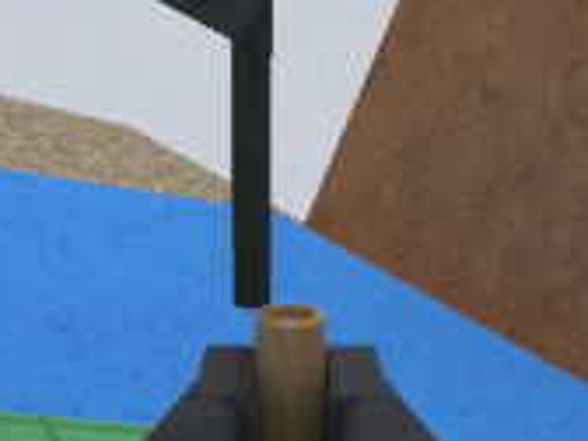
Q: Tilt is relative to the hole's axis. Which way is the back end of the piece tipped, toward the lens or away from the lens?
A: Toward the lens
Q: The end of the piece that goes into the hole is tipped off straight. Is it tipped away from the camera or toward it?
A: away
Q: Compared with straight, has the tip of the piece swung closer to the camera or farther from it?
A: farther
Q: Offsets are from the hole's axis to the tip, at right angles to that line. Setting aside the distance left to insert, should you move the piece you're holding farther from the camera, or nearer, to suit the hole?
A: Nearer
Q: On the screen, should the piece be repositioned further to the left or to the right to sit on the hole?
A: It should be repositioned further to the right.
